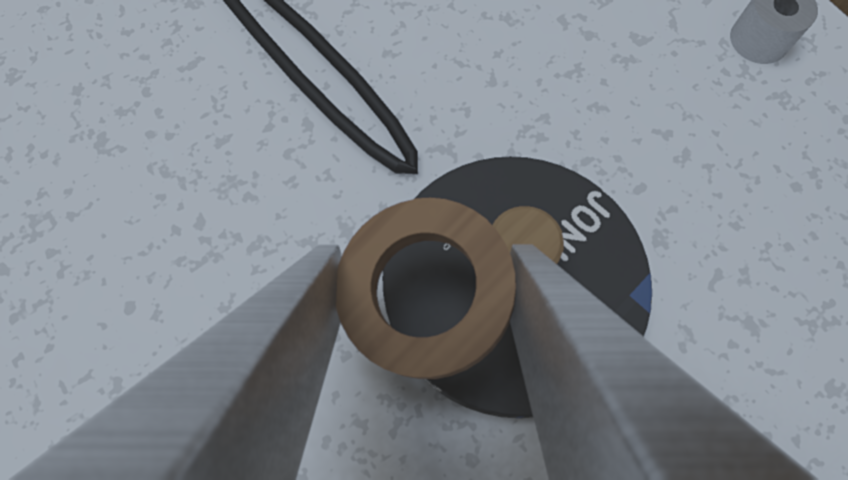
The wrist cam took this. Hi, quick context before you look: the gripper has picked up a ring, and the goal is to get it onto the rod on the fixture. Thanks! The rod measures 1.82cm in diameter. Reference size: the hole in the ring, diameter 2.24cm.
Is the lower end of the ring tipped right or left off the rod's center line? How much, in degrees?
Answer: 7.7° right

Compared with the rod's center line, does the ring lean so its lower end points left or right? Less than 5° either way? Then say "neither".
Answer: right

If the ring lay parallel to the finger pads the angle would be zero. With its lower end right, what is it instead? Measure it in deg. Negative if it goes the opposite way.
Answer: +8.7

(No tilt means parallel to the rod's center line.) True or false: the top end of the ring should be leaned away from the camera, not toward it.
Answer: True

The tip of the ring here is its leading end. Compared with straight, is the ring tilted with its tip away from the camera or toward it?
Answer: It's tilted with its tip away from the camera.

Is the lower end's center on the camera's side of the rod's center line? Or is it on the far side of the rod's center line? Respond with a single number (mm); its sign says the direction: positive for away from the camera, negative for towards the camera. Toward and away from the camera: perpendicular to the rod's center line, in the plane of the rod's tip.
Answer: -20.8

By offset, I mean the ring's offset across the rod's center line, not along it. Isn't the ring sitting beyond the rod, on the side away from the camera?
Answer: No
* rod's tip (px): [527, 239]
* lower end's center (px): [427, 290]
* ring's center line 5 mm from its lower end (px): [423, 285]
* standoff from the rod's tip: 9.4 mm
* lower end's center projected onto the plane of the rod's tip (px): [427, 300]
